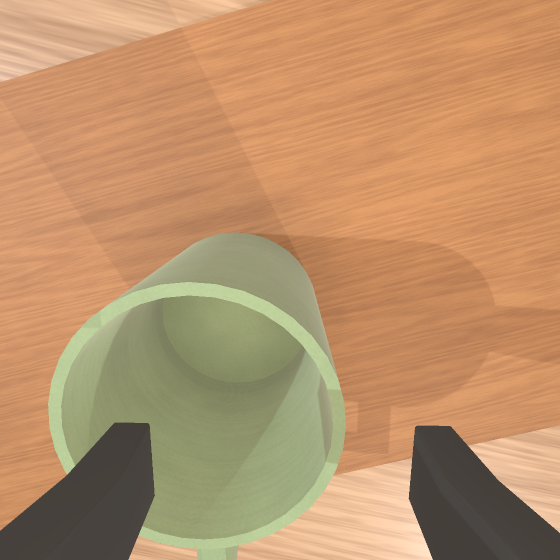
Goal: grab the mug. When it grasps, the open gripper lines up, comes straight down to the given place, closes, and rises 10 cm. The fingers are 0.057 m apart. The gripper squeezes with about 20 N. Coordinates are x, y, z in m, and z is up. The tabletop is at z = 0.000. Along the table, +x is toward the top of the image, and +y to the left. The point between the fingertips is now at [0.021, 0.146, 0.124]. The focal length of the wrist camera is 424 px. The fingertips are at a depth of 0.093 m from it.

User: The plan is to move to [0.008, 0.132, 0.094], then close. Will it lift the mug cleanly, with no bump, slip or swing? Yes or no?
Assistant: Yes

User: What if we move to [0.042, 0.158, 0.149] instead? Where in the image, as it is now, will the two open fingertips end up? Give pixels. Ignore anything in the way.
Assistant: [14, 447] and [392, 451]

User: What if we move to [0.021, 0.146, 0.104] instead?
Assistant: [175, 412] and [389, 414]

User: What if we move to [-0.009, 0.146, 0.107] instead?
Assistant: [177, 517] and [386, 520]

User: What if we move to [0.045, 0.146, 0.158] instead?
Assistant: [59, 473] and [503, 478]
